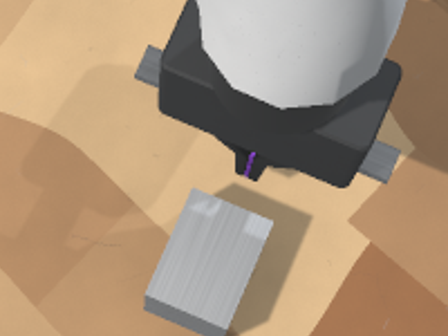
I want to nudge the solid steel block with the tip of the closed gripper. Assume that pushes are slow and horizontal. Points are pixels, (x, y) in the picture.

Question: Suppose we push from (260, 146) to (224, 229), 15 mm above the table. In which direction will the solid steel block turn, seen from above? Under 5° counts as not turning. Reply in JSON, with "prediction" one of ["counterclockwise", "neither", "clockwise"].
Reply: {"prediction": "neither"}
